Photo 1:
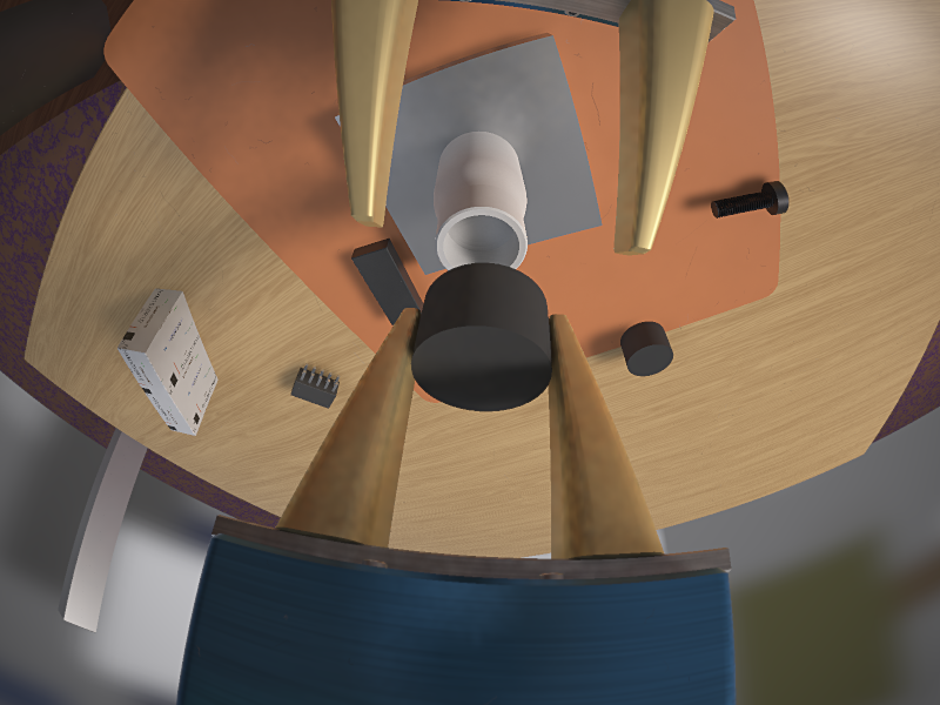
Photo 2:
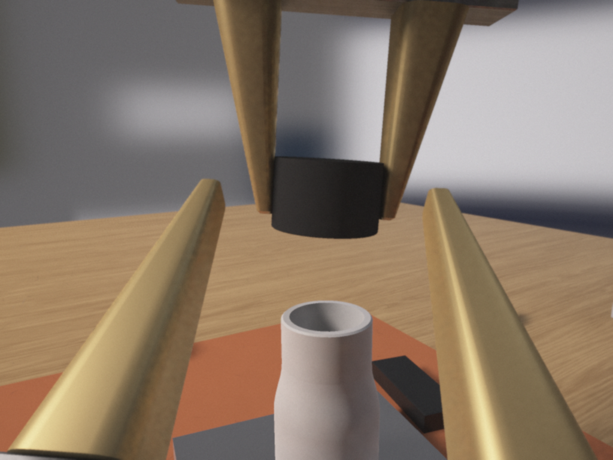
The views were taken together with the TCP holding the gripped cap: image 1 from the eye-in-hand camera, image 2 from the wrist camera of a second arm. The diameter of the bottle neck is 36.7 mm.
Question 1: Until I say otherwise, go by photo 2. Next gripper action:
Swing the gripped cap's rear end 4° left, pivoting on its leading end. Shift the gripped cap 0.9 mm right and 0.6 mm toward the camera. Then slide it straight on.
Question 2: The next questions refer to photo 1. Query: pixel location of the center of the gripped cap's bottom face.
(485, 310)
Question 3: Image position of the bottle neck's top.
(481, 247)
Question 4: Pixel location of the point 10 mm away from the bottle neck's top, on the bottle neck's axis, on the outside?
(481, 262)
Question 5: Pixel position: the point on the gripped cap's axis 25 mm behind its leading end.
(481, 371)
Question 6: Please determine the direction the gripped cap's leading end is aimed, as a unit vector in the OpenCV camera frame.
[0.07, -0.77, 0.64]
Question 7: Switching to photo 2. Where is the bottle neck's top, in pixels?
(326, 315)
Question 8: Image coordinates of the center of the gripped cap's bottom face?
(324, 228)
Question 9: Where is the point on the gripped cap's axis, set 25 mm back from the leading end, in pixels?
(328, 163)
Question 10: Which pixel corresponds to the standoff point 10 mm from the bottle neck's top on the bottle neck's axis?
(326, 292)
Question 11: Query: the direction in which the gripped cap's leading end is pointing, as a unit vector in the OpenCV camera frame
[-0.06, 0.98, 0.18]
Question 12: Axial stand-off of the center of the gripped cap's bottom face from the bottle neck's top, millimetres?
35.8 mm
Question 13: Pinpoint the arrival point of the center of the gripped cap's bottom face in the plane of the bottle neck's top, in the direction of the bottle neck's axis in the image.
(324, 315)
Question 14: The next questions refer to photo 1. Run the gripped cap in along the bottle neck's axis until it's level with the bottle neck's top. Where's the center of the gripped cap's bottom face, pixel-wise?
(483, 249)
